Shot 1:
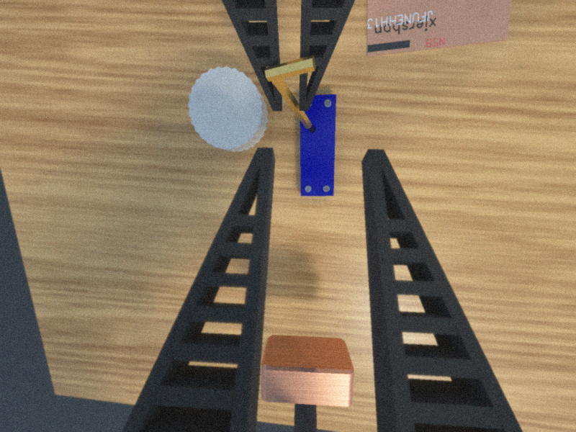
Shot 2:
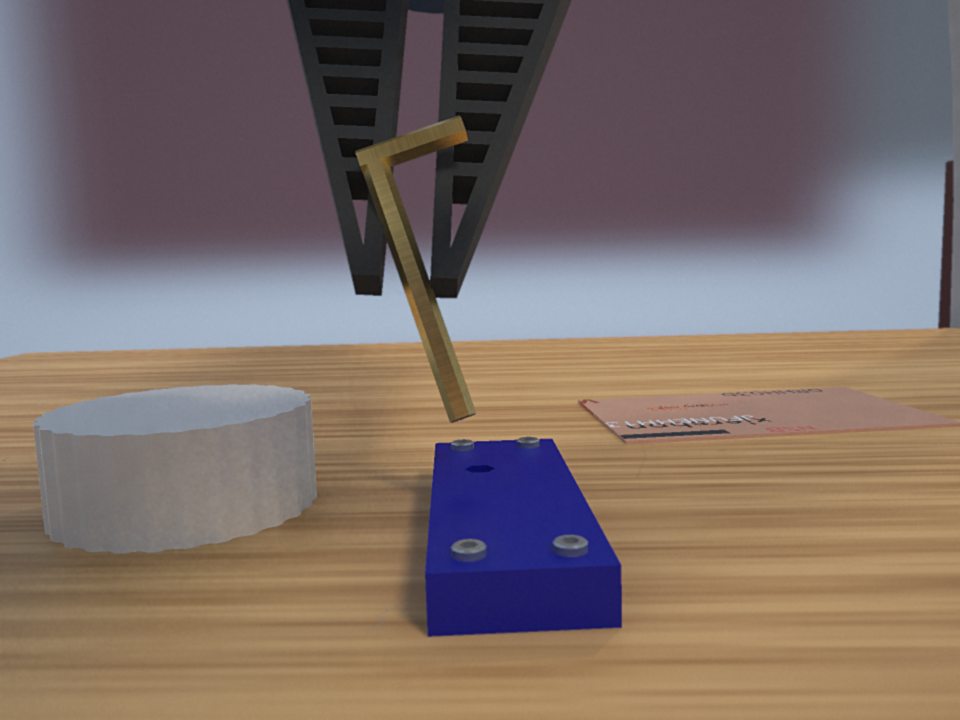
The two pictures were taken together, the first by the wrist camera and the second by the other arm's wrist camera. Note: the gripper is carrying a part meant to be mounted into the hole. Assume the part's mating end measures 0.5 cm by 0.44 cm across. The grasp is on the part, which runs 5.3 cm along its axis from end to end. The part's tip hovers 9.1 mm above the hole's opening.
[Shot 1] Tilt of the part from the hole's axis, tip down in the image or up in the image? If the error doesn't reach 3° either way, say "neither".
down

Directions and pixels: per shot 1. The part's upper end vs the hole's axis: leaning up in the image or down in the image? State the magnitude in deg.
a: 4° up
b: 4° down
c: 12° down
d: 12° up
d

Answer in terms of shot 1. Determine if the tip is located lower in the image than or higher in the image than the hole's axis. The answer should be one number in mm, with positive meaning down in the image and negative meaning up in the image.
-0.5

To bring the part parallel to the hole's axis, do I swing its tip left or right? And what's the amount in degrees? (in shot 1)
left, 17°

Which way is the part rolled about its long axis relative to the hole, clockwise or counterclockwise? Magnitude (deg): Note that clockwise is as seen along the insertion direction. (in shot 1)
Hard to tell from this view: probably between 9° clockwise and 21° counterclockwise. I'd look again from closer, or from another side.
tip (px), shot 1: [308, 125]
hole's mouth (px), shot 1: [312, 128]
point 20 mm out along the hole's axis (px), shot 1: [313, 122]
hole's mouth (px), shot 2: [479, 468]
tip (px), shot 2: [463, 419]
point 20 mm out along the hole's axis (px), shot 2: [476, 358]
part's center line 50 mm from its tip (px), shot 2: [373, 162]
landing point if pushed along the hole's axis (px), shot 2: [465, 468]
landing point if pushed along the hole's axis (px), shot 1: [308, 128]

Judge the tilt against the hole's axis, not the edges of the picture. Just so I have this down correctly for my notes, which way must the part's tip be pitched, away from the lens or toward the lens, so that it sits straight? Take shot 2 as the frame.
Away

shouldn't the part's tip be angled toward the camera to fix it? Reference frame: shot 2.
no
